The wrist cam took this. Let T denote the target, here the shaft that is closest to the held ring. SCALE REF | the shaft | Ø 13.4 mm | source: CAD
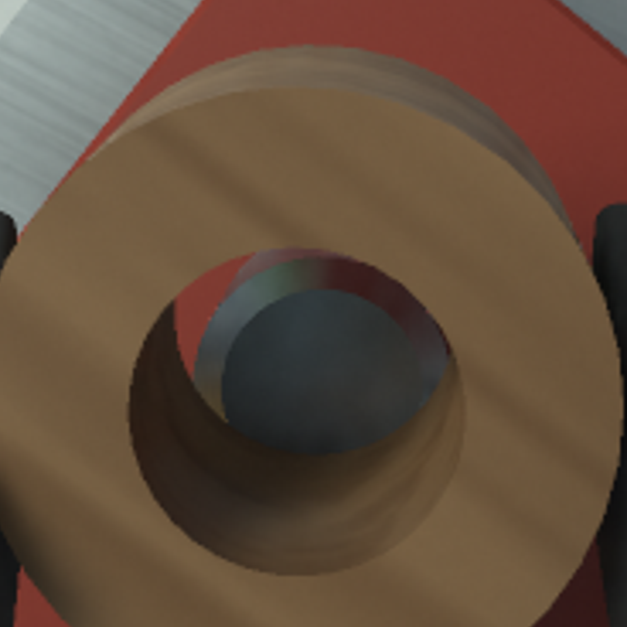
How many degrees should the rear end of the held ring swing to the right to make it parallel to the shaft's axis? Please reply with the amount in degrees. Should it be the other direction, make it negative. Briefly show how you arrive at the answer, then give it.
Leading end at x=315, y=318
20 mm back along its center line: x=297, y=410
If it were straight, that would be at x=312, y=362
The difference has a component of 14.9 px to the left
At about 23.95 px/mm, that's 14.9 / 23.95 = 0.6 mm
Its rear end leans asin(0.6 / 20) = 2° that way, so its leading end points to the right
Answer: 2
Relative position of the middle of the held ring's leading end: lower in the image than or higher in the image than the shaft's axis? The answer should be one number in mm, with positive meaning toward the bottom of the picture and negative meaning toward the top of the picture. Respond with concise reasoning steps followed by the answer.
Leading end at x=315, y=318, shaft at x=321, y=390
Gap along the axis ≈ 1.6 mm
Pushed straight on, it lands at x=315, y=315
Its miss has a component of 74.2 px toward the top of the picture
Scale that way ≈ 19.64 px/mm
Offset = 74.2 / 19.64 = 3.8 mm
Answer: -3.8
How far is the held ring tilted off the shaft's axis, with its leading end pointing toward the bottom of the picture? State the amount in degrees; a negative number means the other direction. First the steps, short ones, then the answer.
Leading end at x=315, y=318
20 mm back along its center line: x=297, y=410
If it were straight, that would be at x=312, y=362
The difference has a component of 48.2 px toward the bottom of the picture
At about 23.81 px/mm, that's 48.2 / 23.81 = 2.0 mm
Its rear end leans asin(2.0 / 20) = 6° that way, so its leading end points toward the top of the picture
Answer: -6
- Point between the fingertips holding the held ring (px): x=306, y=313
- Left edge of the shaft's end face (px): x=221, y=389
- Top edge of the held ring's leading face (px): x=314, y=44
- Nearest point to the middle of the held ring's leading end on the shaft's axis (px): x=321, y=393
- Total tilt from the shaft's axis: 6°
